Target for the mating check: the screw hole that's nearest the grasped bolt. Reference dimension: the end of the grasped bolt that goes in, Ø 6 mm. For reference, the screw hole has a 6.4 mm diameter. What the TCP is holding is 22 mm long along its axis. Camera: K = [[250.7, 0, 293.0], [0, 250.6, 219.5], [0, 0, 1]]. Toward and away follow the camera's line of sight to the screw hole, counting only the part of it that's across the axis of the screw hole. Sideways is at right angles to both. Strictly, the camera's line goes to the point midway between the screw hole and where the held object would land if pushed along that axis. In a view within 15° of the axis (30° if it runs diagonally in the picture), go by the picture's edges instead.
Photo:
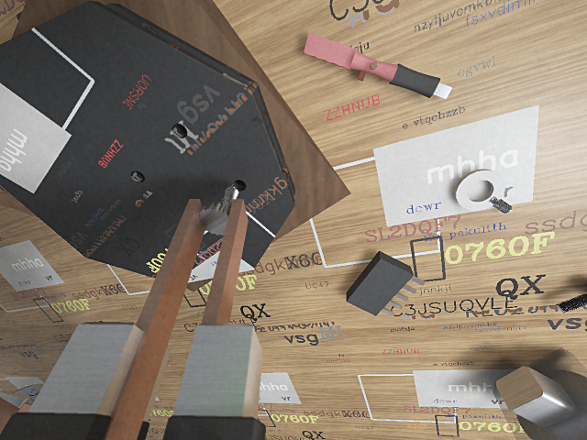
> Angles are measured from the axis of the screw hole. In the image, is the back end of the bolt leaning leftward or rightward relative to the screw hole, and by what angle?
Leftward, 4°

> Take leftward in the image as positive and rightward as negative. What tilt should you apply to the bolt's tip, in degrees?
4°

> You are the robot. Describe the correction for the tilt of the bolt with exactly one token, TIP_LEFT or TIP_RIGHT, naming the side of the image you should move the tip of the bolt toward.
TIP_LEFT

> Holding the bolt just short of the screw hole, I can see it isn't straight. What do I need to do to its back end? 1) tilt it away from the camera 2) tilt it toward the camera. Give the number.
2

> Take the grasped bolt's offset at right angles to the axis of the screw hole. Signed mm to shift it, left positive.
-2 mm

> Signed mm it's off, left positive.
2 mm
